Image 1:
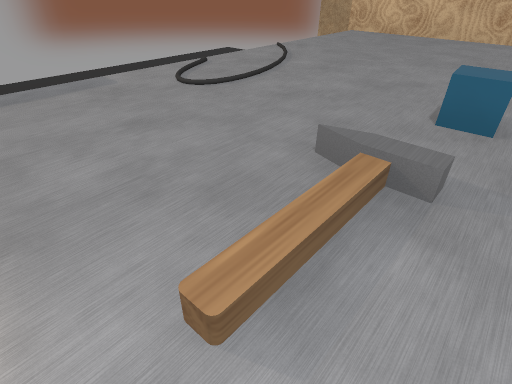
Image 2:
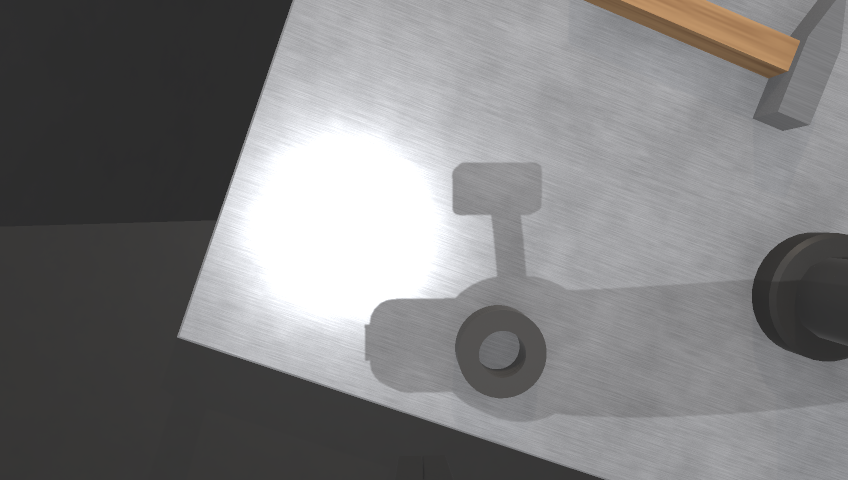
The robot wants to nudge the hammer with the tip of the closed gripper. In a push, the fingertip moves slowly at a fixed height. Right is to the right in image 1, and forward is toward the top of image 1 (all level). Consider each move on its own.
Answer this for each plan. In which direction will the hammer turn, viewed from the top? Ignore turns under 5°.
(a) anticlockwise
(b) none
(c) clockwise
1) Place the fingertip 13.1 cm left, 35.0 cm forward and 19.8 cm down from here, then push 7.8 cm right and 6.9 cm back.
a
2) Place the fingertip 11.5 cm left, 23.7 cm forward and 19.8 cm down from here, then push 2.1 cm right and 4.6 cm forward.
c
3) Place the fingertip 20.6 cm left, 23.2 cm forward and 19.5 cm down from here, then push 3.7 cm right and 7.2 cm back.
a
